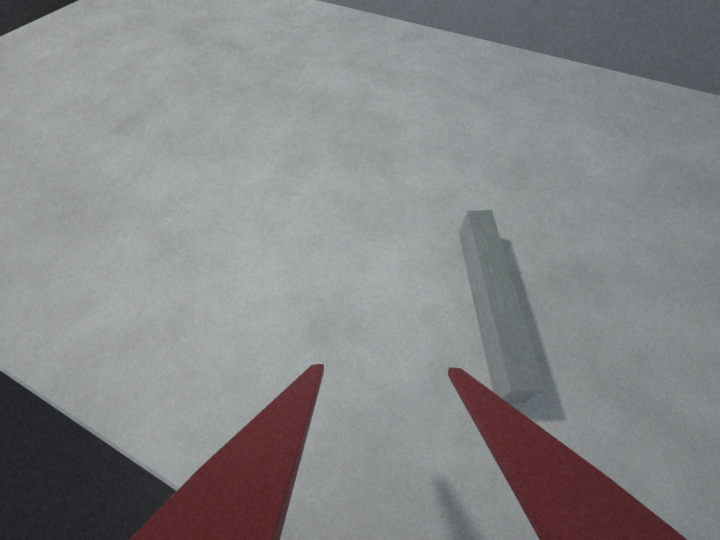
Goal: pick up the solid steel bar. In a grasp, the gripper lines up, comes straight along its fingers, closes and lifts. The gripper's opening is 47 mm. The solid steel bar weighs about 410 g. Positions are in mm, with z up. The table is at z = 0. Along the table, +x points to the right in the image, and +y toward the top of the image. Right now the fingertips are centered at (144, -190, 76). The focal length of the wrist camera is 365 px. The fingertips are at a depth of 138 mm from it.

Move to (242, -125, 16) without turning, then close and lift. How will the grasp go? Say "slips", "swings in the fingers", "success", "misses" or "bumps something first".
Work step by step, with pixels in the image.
Open fingertips: (496, 296) and (572, 298)
Their height above the table: 16 mm
Way in: a finger hits the solid steel bar at (500, 303).
Answer: bumps something first
